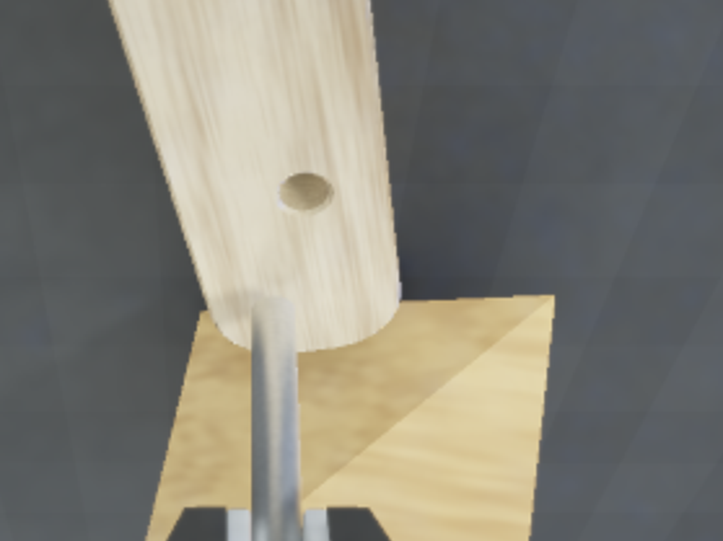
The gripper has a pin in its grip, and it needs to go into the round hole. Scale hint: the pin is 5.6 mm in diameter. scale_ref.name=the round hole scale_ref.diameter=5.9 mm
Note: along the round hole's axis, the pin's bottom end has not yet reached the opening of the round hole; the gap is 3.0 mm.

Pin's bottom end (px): (273, 310)
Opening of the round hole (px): (304, 194)
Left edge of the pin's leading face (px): (251, 311)
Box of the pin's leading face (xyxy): [251, 295, 295, 325]
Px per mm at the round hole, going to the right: 8.6
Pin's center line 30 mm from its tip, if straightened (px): (283, 514)
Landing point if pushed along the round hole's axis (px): (272, 293)
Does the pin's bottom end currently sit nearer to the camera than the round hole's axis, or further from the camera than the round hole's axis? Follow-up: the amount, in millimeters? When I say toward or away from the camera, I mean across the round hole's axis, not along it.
Further, 16.5 mm
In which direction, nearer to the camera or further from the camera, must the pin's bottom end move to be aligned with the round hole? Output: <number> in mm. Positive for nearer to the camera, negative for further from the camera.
16.5
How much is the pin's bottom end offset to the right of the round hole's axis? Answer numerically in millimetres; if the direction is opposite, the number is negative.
-4.7
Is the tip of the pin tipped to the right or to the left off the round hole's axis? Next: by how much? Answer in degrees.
Right, 1°
